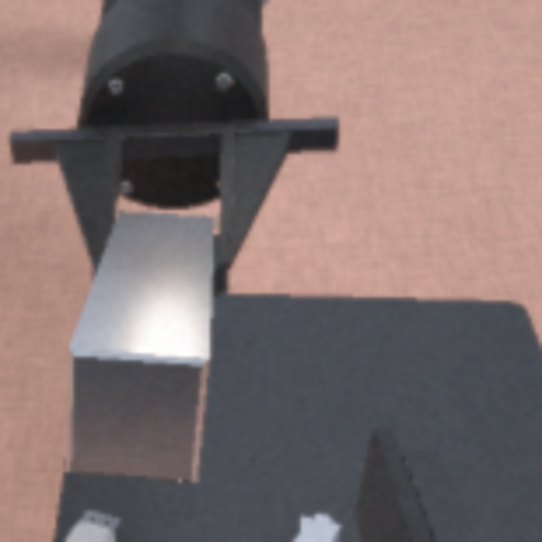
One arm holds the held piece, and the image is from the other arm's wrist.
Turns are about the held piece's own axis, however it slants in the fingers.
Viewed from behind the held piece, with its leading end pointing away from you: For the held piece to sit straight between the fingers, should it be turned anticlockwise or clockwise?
clockwise
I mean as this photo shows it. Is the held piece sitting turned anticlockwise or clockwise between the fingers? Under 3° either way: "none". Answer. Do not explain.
clockwise
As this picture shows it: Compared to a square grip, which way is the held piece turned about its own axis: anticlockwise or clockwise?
clockwise
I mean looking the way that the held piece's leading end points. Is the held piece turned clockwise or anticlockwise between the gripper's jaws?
anticlockwise
